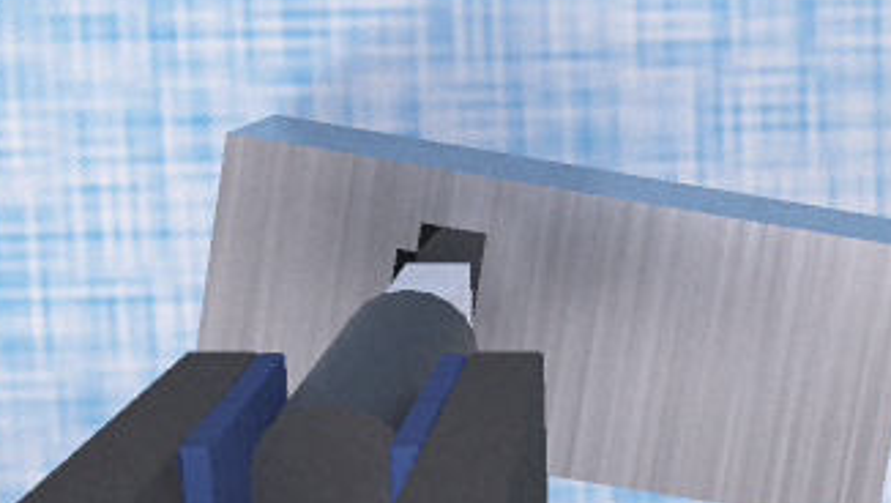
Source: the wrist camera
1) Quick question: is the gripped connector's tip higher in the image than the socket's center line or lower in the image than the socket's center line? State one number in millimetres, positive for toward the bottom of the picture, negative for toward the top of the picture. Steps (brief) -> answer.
Tip at (440, 316), socket at (445, 282)
Gap along the axis ≈ 11.0 mm
Pushed straight in, it lands at (457, 295)
Its miss has a component of 13.1 px toward the bottom of the picture
Scale that way ≈ 8.85 px/mm
Offset = 13.1 / 8.85 = 1.5 mm
So: 1.5
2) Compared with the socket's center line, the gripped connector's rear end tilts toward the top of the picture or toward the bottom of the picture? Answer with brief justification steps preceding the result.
Tip at (440, 316)
30 mm back along its center line: (377, 421)
If it were straight, that would be at (383, 387)
The difference has a component of 34.8 px toward the bottom of the picture
At about 11.03 px/mm, that's 34.8 / 11.03 = 3.2 mm
Its rear end leans asin(3.2 / 30) = 6° that way, so its tip points toward the top of the picture
So: down
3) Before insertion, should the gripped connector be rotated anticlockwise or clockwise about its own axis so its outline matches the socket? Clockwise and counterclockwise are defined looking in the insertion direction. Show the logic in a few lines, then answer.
Across its tip, its midline runs from (399, 316) to (482, 316)
Matched to the socket, that would run from (399, 309) to (482, 322)
So it's rolled about 10° anticlockwise
So: clockwise
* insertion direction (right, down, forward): [-0.02, -0.11, 0.99]
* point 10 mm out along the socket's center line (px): (429, 300)
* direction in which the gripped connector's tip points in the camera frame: [0.00, -0.22, 0.98]
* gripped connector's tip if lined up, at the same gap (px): (427, 302)
